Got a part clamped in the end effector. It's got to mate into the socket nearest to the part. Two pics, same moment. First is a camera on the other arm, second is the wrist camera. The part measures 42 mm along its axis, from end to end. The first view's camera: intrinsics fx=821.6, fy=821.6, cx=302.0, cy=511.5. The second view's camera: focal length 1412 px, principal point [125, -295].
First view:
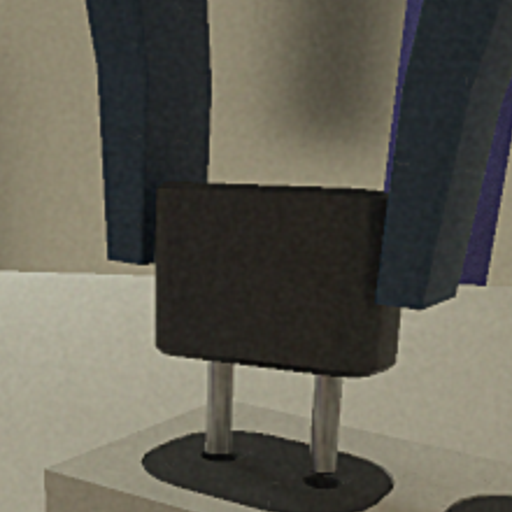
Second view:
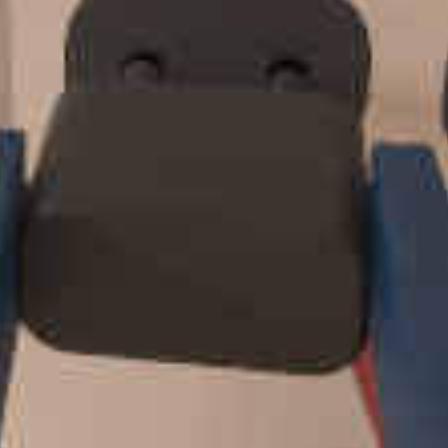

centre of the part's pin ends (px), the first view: [268, 462]
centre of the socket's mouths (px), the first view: [269, 468]
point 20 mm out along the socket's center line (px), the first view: [279, 347]
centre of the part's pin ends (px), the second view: [215, 77]
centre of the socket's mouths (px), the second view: [216, 73]
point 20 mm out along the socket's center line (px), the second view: [216, 174]
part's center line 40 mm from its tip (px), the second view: [190, 283]
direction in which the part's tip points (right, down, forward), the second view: [0.12, -0.29, 0.95]
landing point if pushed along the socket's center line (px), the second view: [215, 73]
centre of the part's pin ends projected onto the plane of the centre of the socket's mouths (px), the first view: [268, 468]

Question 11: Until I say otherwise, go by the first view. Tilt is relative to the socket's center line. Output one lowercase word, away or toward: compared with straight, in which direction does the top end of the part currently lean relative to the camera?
away

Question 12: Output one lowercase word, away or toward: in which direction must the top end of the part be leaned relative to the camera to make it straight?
toward

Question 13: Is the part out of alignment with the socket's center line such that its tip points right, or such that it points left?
right

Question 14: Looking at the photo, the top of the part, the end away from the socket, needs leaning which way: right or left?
right

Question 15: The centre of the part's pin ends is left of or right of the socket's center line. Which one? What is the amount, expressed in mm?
0 mm

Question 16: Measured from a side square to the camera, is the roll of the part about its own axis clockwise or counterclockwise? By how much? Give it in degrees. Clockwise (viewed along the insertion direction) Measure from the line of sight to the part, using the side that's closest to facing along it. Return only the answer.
clockwise, 25°
